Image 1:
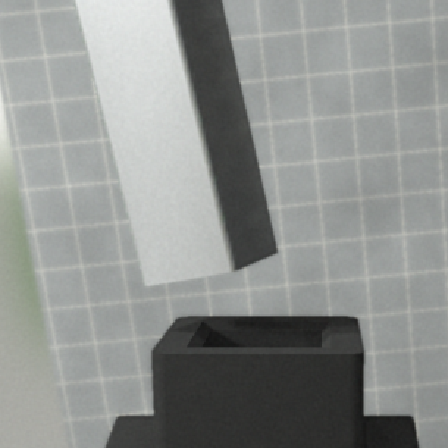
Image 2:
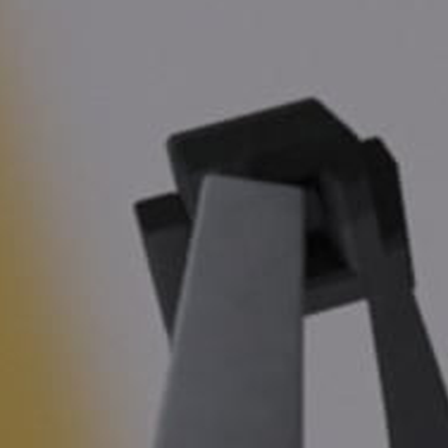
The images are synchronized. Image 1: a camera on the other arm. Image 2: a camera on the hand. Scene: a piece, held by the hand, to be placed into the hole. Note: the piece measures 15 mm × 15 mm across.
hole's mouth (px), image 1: [262, 333]
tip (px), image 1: [213, 269]
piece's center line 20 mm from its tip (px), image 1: [179, 128]
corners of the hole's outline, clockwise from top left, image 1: [210, 322], [321, 322], [321, 345], [197, 345]
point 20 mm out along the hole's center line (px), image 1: [261, 187]
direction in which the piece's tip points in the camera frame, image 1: [0.21, 0.96, 0.20]
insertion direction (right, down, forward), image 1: [0.00, 0.98, 0.22]
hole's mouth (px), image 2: [291, 235]
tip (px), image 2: [248, 229]
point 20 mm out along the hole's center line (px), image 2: [318, 271]
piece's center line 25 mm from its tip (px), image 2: [242, 285]
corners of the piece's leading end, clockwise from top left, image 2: [204, 173], [305, 188], [290, 284], [192, 269]
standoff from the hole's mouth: 0.008 m
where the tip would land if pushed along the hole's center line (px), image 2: [238, 215]
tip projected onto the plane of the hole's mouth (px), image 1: [214, 326]
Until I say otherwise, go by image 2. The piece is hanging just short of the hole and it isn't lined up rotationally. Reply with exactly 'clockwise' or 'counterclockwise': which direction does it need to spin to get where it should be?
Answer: counterclockwise
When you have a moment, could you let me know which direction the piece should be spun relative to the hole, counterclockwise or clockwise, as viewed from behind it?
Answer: Counterclockwise
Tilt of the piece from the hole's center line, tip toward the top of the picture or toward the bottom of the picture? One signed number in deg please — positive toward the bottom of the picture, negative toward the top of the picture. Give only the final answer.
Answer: -2.1
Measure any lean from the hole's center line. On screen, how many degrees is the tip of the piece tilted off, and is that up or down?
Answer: 2.1°, up
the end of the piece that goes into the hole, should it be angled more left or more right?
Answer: left
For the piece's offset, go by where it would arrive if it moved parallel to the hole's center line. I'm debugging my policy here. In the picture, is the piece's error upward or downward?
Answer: Upward
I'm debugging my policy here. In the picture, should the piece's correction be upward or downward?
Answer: Downward
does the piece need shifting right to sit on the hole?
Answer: yes
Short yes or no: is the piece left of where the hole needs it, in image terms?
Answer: Yes
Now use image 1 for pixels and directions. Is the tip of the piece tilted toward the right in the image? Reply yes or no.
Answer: yes
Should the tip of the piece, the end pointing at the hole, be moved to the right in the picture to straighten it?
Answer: No
